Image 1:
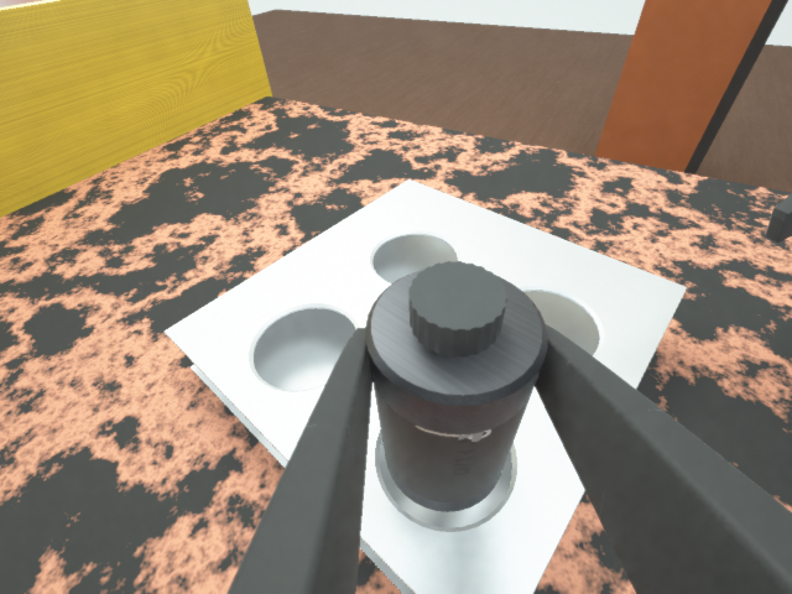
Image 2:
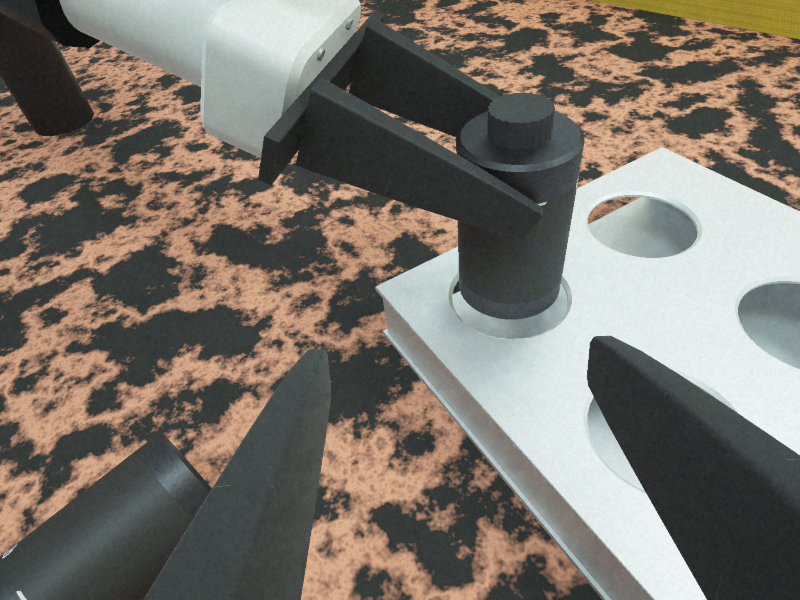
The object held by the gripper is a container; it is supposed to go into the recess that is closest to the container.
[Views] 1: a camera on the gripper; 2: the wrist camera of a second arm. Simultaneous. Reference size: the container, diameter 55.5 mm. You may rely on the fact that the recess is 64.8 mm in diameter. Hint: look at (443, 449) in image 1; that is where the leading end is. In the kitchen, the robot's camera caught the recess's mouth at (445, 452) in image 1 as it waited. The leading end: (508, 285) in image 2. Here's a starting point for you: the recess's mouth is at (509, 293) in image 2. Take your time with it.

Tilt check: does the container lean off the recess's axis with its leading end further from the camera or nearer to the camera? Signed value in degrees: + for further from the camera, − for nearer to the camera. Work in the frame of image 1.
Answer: 0
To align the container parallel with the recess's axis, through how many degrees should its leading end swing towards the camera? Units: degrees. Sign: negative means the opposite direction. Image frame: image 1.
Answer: 0
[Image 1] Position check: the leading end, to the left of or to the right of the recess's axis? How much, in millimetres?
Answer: 0.9 mm left
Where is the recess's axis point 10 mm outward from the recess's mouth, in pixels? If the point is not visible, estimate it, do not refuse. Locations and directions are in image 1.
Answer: (445, 443)
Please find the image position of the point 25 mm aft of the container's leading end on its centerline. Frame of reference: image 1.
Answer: (445, 424)
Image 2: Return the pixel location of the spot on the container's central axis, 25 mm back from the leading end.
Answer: (510, 251)
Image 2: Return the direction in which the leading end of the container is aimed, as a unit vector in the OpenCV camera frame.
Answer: [0.10, 0.69, 0.72]
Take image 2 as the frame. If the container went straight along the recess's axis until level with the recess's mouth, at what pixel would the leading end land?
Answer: (507, 292)
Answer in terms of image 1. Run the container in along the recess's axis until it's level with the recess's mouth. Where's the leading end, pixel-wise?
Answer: (443, 453)
